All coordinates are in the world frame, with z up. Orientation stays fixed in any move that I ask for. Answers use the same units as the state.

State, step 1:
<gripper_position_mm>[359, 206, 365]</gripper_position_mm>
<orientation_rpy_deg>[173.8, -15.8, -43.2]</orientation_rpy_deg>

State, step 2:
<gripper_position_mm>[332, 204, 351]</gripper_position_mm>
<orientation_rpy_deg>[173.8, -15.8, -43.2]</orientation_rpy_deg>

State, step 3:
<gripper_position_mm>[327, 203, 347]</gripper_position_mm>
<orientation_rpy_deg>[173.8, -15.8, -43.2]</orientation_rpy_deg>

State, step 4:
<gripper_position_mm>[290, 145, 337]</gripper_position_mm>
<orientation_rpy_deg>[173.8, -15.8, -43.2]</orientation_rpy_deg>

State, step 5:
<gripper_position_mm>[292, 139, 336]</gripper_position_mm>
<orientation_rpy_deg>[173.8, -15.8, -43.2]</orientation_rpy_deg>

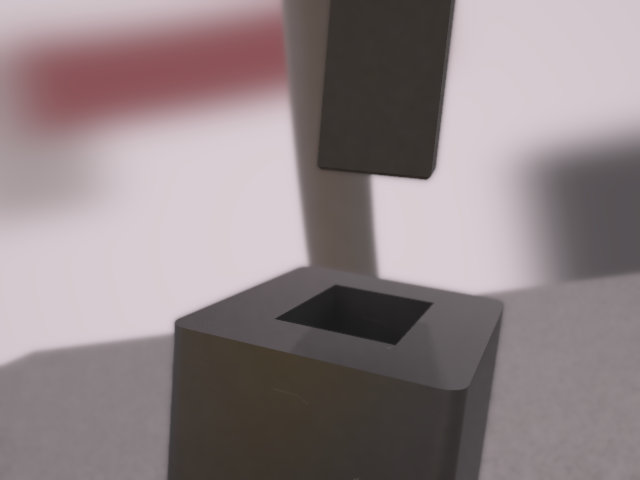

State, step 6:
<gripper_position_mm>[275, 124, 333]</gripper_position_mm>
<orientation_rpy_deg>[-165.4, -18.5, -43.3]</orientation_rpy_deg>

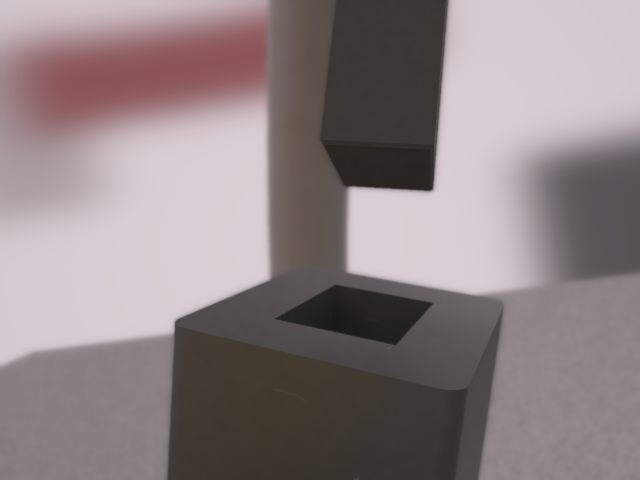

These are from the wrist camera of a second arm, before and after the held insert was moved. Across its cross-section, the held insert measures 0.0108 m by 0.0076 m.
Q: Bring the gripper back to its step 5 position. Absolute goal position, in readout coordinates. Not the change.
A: [292, 139, 336]

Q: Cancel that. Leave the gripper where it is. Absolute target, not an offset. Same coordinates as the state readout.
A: [275, 124, 333]

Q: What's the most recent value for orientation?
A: [-165.4, -18.5, -43.3]
